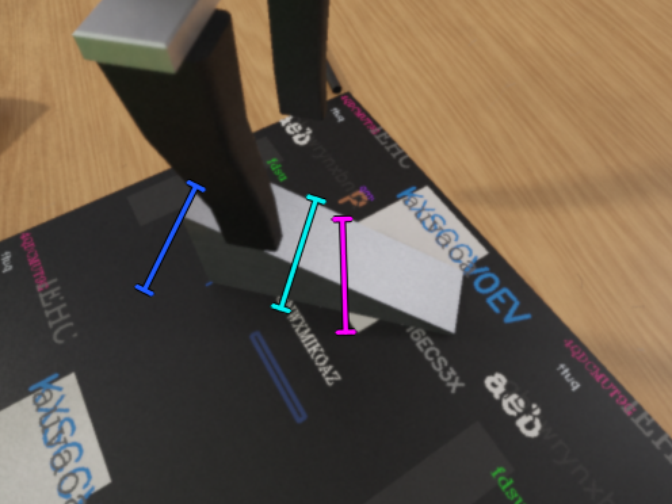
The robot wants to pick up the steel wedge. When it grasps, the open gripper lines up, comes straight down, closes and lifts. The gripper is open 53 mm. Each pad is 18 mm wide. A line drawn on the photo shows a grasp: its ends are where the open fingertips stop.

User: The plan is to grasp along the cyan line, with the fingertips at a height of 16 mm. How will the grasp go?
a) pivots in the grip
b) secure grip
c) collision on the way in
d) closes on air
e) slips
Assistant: b
